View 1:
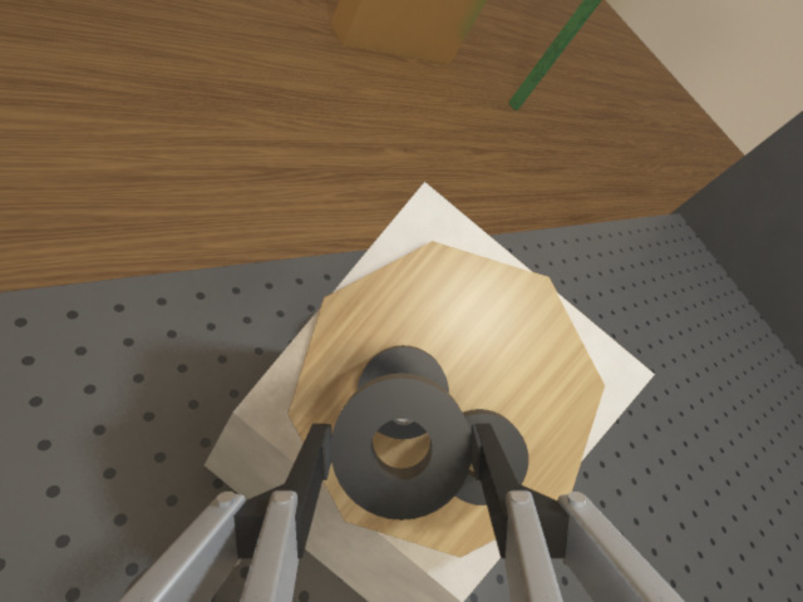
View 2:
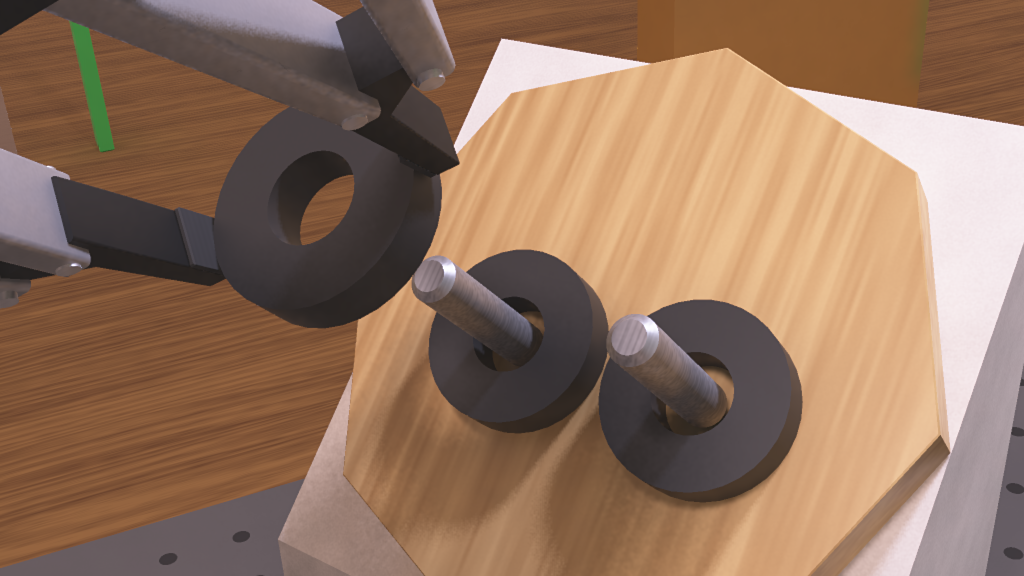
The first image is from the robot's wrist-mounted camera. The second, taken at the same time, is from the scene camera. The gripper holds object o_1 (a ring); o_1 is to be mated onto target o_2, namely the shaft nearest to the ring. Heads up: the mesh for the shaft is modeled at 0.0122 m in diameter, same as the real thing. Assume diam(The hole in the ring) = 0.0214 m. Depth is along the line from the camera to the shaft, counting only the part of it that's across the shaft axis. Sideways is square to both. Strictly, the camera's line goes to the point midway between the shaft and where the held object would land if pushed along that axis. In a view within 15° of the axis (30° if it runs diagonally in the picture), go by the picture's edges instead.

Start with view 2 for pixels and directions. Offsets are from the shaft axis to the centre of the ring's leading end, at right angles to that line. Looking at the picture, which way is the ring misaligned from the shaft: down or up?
Down
